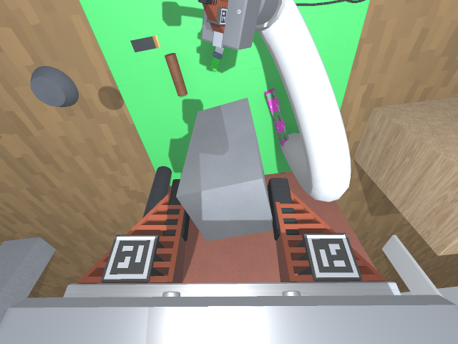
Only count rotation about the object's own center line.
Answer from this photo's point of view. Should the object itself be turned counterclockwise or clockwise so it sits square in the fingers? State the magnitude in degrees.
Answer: Clockwise, 16°
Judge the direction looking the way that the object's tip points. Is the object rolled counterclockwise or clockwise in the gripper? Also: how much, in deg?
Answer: Counterclockwise, 16°
